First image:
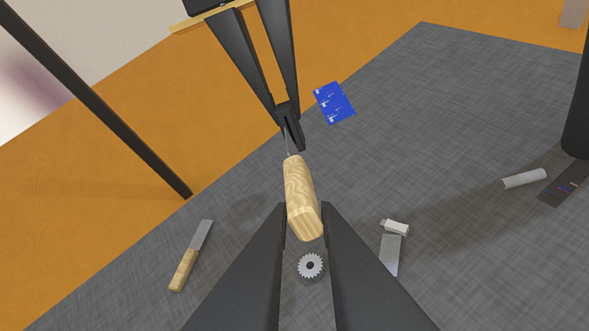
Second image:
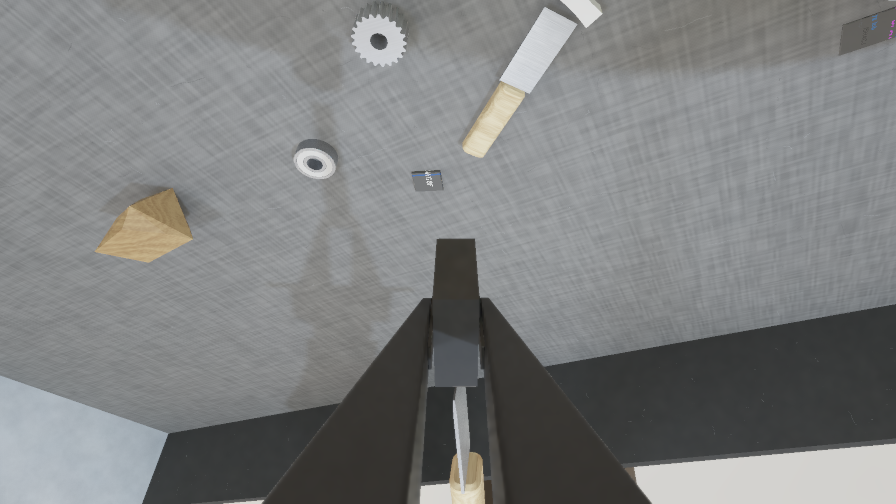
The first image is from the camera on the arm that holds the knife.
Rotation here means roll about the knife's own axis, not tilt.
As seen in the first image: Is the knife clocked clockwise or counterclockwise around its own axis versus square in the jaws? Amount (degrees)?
counterclockwise, 25.0°
